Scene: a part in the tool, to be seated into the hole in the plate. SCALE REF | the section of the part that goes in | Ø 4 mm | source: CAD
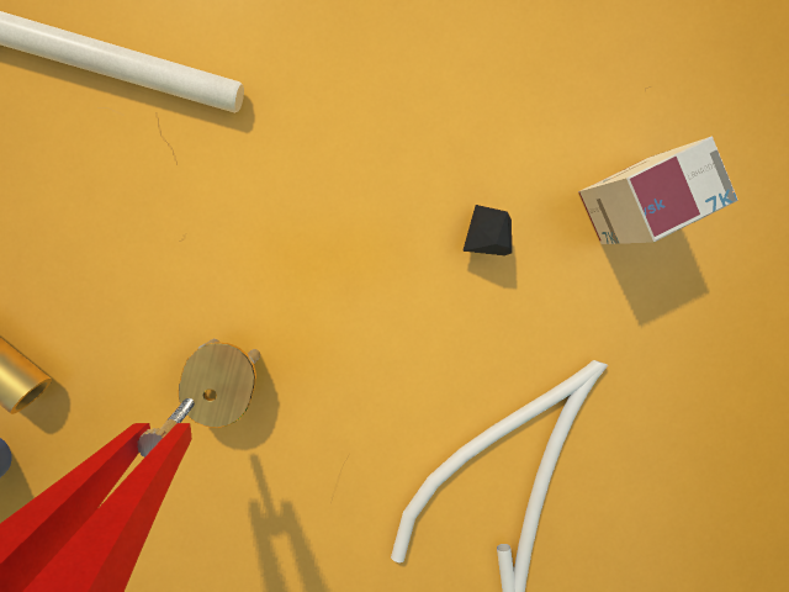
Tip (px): (189, 402)
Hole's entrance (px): (209, 395)
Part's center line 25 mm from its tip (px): (158, 440)
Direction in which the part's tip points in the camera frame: [0.00, -0.26, 0.96]
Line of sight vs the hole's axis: 21°
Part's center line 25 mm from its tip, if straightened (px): (162, 425)
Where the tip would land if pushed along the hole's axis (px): (206, 388)
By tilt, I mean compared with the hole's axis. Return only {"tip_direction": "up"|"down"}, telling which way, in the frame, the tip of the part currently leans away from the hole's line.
{"tip_direction": "up"}
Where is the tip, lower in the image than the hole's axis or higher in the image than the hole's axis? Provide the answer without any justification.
Higher
